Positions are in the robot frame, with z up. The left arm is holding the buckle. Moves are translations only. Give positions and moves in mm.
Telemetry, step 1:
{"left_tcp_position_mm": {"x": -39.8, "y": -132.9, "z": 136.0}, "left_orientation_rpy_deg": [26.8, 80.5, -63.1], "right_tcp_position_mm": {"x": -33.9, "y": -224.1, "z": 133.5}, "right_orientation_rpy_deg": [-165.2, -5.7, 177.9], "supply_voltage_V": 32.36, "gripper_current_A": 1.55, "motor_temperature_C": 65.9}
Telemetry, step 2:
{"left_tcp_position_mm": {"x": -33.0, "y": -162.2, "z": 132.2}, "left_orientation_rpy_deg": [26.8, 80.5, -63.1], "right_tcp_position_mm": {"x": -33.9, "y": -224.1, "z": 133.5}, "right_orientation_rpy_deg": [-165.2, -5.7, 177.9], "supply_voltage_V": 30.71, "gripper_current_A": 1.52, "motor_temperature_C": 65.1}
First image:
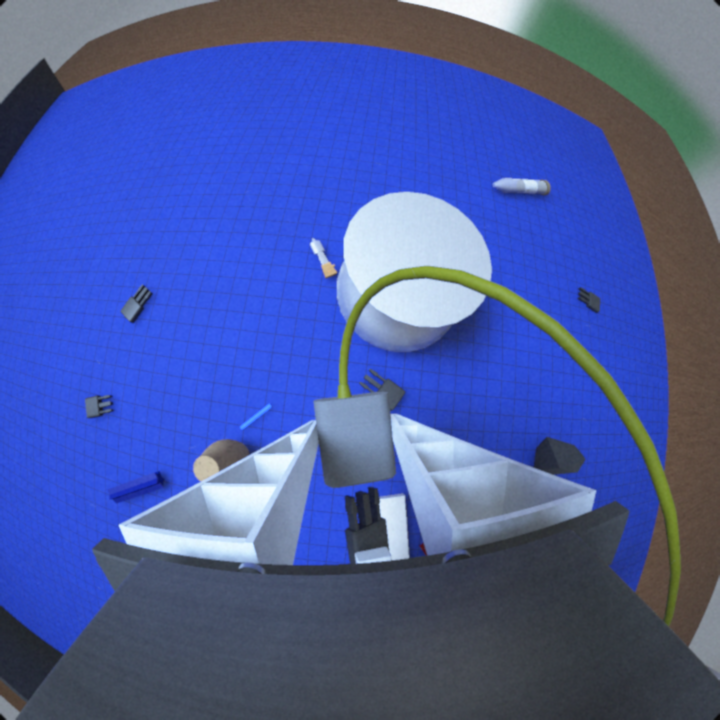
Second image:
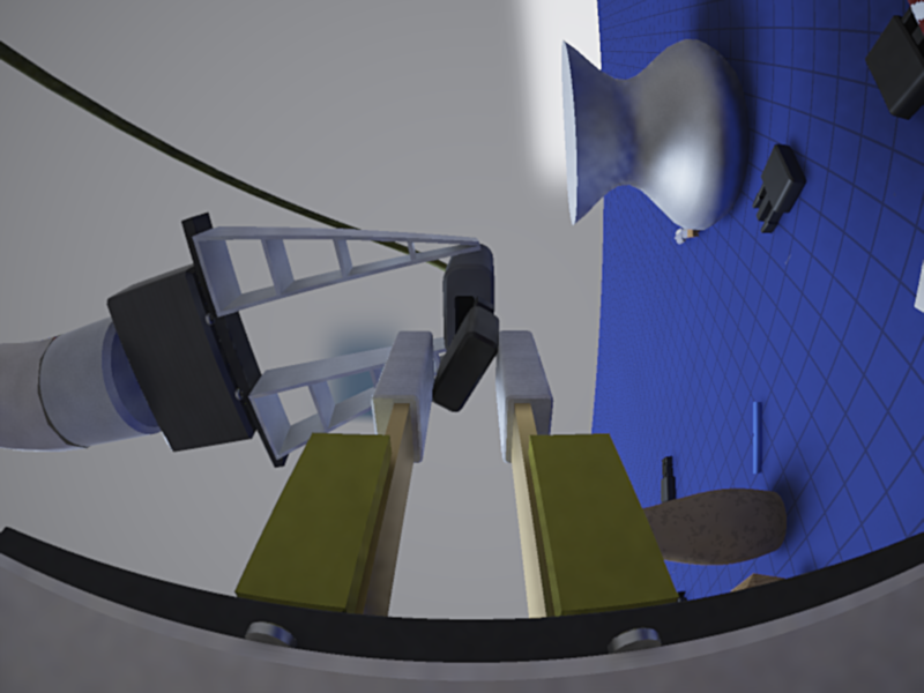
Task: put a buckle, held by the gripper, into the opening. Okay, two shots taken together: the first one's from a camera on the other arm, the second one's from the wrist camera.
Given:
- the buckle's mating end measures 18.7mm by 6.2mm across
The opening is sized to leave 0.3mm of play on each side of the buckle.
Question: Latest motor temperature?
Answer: 65.1 C
